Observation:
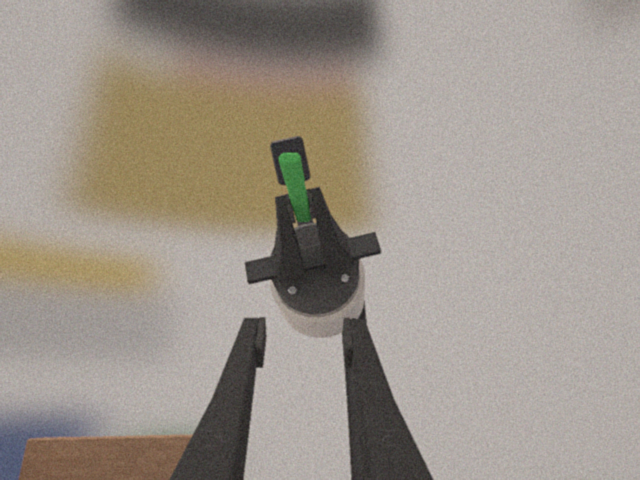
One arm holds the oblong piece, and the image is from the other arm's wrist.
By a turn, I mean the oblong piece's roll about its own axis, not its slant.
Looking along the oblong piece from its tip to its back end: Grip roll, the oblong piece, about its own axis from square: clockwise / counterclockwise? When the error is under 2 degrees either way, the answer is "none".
Clockwise
